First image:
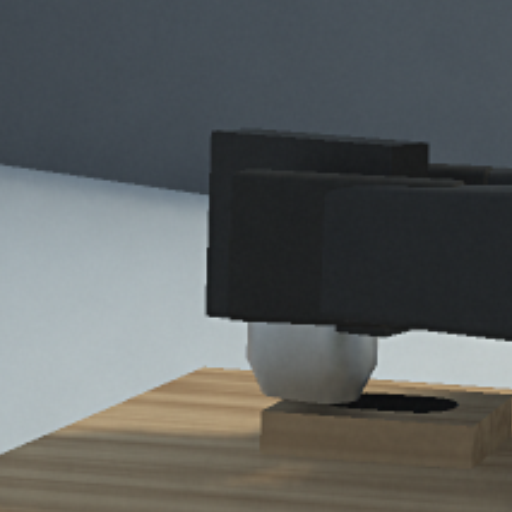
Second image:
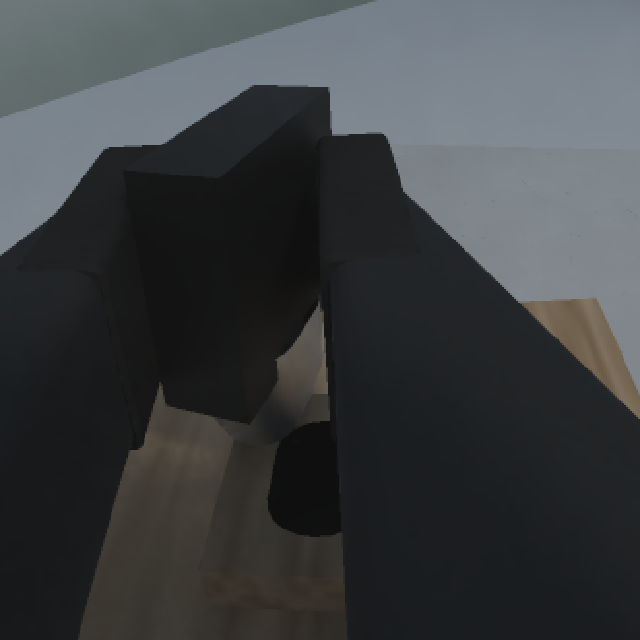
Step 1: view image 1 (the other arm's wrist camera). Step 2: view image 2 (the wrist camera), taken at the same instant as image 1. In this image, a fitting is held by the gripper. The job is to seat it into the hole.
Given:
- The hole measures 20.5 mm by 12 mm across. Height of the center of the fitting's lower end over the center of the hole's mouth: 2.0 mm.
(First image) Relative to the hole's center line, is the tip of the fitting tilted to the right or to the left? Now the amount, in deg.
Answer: 0 degrees

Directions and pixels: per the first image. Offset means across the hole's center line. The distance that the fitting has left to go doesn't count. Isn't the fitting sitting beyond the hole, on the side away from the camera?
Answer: No

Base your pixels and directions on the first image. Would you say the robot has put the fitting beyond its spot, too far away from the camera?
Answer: No

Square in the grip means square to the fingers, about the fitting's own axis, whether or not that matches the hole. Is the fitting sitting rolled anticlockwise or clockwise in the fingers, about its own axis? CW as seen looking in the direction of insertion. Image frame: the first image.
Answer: Clockwise

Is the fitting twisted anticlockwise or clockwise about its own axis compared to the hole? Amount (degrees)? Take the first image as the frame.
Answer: Clockwise, 14 degrees

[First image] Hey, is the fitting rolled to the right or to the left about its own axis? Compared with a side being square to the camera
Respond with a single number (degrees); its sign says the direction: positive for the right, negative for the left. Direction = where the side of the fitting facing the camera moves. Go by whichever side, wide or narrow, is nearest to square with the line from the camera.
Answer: -34

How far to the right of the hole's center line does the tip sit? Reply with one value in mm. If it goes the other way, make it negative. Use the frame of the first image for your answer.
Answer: -12

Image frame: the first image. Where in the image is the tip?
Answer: (310, 394)

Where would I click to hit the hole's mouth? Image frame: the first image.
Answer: (392, 402)

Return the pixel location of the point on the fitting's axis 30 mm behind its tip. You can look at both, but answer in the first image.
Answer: (318, 196)

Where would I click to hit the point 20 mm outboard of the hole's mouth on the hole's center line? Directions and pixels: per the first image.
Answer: (397, 274)

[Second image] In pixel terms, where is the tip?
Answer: (270, 408)

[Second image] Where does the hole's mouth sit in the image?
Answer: (321, 474)

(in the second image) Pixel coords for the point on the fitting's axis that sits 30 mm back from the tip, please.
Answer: (246, 199)

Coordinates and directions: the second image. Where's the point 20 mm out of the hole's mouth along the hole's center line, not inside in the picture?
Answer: (311, 340)

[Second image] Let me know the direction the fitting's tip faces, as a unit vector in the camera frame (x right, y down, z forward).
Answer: [0.05, 0.95, 0.32]

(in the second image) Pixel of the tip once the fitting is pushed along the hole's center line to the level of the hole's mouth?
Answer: (271, 419)

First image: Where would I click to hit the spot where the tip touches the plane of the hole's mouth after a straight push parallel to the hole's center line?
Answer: (310, 407)

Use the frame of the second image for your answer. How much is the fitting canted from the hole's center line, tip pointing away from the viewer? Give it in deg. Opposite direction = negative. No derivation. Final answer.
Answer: 0
